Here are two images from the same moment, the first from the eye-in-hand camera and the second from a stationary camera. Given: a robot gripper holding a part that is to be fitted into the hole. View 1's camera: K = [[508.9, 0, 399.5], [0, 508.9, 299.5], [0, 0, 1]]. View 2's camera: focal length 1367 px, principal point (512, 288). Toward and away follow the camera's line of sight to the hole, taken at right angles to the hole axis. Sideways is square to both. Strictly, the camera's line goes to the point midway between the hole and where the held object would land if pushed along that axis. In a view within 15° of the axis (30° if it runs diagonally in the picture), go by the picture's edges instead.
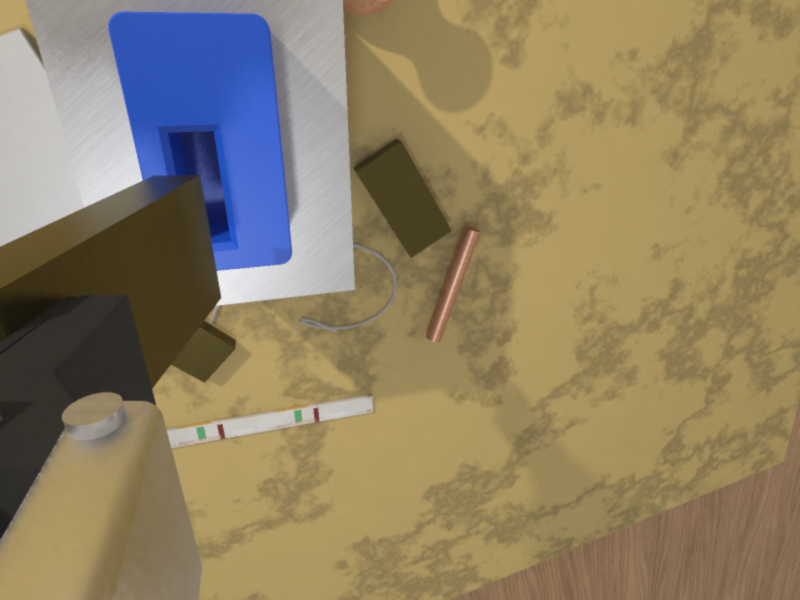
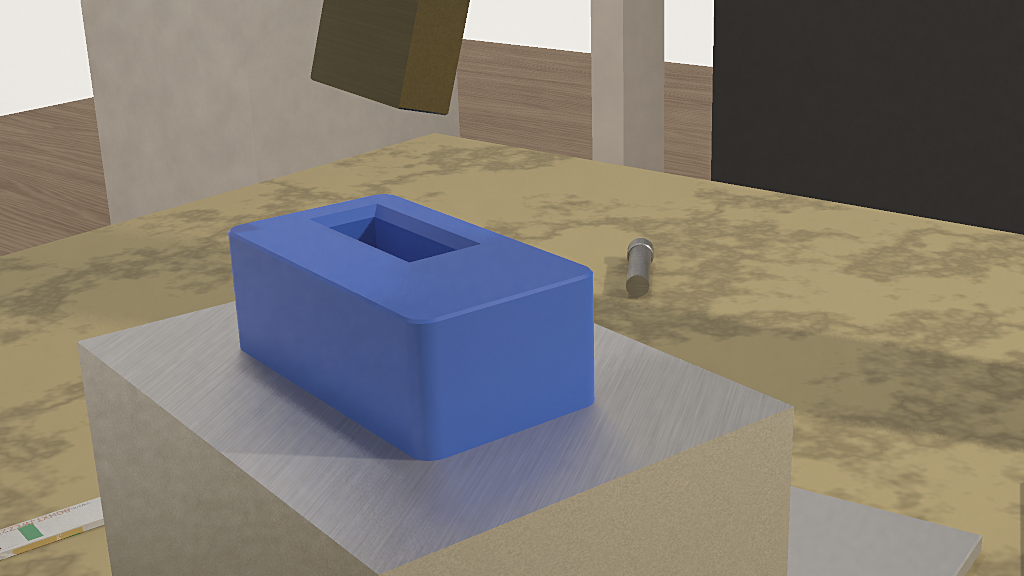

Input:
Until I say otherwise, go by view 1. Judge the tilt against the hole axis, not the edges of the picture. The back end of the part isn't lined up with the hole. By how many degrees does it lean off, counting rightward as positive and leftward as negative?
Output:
-14.9°
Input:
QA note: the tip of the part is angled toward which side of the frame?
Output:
Right
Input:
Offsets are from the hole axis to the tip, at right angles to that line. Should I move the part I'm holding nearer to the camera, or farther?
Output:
I should move it nearer.
